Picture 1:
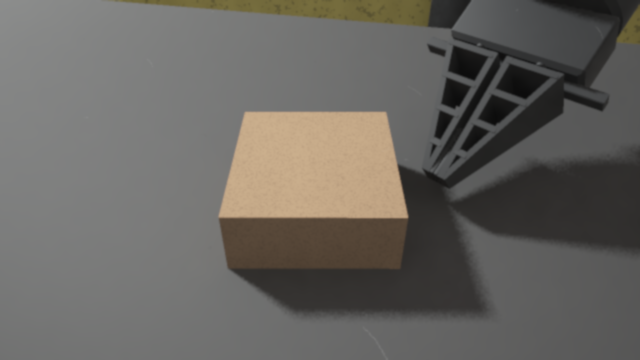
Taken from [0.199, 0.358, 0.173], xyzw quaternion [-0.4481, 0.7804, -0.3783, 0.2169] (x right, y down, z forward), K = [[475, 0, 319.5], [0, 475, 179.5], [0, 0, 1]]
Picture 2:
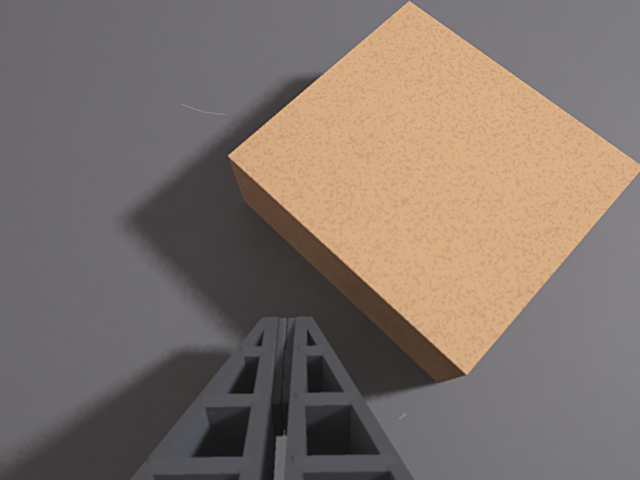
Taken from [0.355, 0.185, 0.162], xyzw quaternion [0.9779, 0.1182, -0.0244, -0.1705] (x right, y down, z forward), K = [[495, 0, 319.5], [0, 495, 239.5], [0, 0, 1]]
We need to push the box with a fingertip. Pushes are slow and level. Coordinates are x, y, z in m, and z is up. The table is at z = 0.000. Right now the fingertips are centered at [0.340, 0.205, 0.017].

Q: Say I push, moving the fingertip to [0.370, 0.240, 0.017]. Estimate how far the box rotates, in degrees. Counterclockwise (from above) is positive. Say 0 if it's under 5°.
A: 15

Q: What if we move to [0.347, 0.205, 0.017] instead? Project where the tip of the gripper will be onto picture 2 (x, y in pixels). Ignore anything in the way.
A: [311, 339]

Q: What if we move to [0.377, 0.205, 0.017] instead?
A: [415, 363]
